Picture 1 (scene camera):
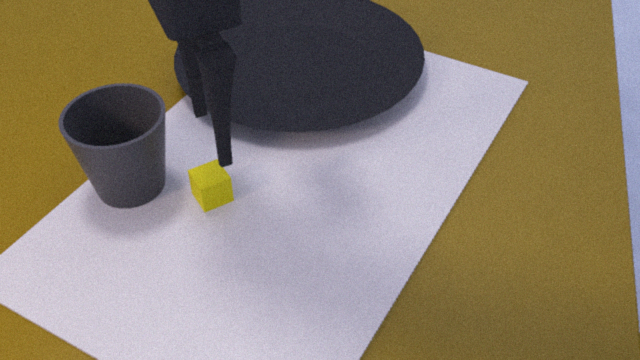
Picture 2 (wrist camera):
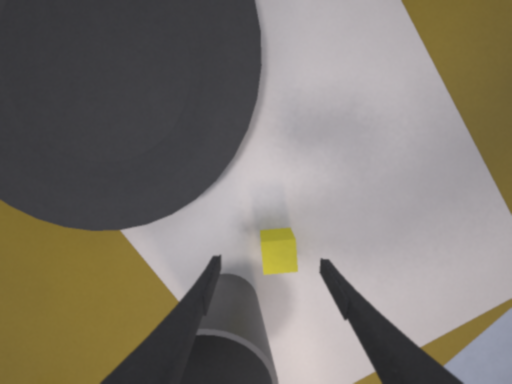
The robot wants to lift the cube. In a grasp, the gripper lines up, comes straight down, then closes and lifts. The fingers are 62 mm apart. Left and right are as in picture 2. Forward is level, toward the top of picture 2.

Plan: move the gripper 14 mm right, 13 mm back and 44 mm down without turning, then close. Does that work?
Yes

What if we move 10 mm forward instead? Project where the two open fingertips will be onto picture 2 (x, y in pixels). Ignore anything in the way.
[220, 246] and [320, 249]

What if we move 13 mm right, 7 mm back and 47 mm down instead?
[246, 242] and [319, 244]
